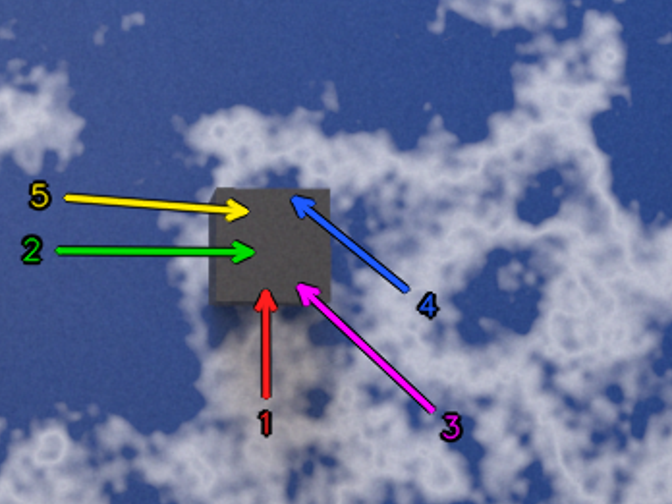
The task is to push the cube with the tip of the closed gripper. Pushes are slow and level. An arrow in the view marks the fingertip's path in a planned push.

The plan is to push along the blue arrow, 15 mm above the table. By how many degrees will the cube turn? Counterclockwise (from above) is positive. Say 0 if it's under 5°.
40
